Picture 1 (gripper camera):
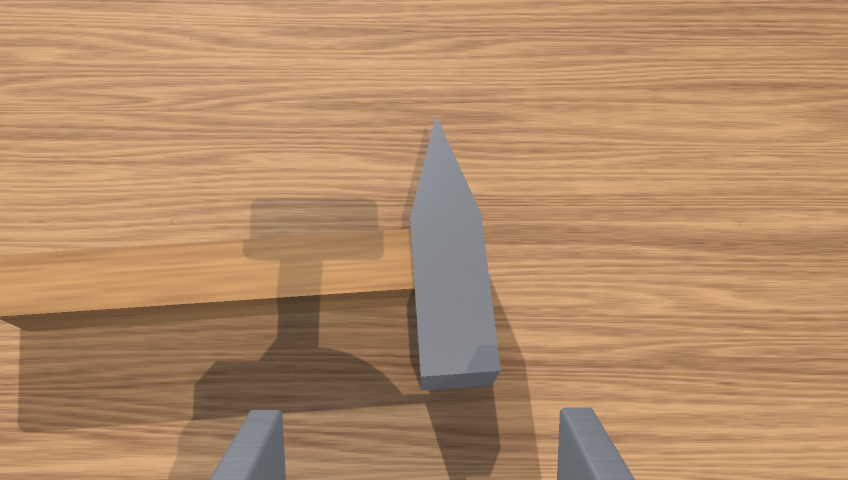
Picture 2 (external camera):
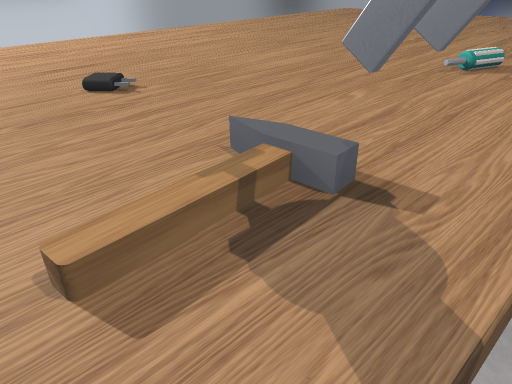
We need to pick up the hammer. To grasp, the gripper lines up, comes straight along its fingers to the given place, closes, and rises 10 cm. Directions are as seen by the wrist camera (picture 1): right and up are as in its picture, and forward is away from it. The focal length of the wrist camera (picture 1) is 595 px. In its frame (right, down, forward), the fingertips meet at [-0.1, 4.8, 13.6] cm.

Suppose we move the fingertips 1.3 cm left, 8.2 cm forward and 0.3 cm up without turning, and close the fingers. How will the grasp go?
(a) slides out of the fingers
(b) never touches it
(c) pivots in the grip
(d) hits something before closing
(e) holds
d
